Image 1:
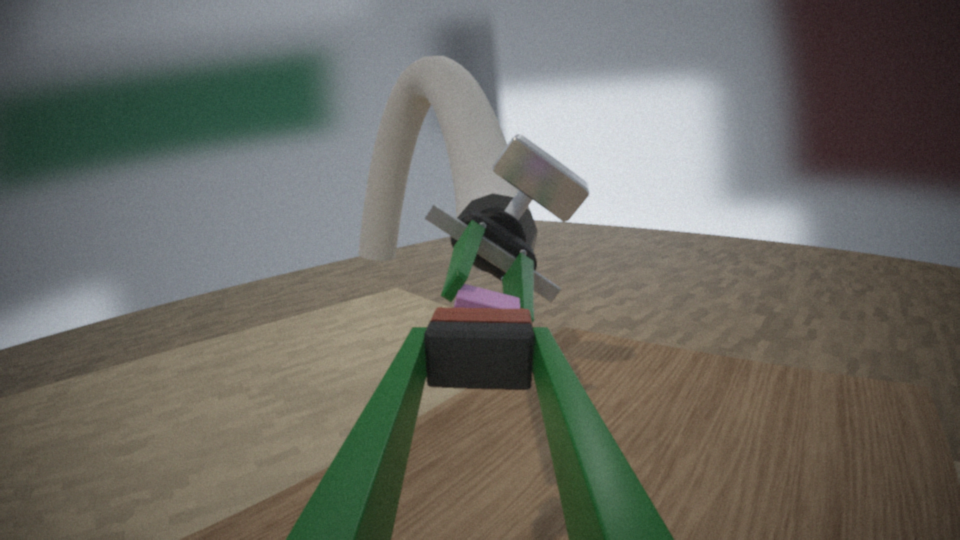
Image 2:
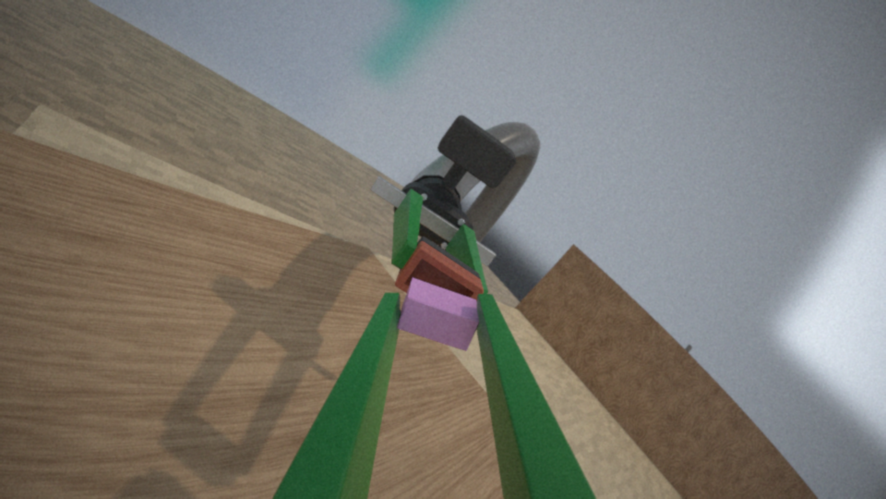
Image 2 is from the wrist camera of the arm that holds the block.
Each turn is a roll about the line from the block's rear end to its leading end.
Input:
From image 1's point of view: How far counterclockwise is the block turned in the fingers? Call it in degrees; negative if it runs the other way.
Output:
+19
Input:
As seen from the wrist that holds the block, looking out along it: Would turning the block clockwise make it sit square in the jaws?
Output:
no
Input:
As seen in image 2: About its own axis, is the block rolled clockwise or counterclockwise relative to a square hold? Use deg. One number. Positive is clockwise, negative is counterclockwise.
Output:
+19
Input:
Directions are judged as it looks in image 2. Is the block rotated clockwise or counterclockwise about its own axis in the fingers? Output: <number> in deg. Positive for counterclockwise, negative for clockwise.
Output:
-19
